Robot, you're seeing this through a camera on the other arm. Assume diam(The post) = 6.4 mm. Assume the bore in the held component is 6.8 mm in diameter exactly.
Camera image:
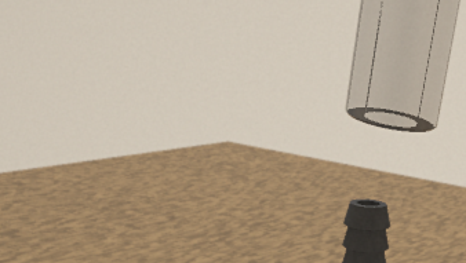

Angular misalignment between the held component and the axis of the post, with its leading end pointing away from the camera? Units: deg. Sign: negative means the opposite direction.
5
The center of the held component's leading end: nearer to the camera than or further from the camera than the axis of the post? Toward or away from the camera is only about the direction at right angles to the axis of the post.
Nearer
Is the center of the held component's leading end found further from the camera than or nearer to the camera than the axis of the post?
Nearer
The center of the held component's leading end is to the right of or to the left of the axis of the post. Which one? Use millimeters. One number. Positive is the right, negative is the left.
2.2
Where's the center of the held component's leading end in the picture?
[391, 119]
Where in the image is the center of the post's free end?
[368, 203]
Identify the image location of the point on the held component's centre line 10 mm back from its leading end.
[404, 38]
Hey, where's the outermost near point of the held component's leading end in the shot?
[390, 130]
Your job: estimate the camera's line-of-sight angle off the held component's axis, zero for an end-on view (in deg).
78
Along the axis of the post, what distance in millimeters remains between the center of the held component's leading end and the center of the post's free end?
12.0 mm
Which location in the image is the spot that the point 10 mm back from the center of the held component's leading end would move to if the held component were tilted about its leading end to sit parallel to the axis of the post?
[396, 36]
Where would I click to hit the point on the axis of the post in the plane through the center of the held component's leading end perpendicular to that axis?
[374, 112]
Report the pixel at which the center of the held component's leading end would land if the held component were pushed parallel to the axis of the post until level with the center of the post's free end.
[384, 212]
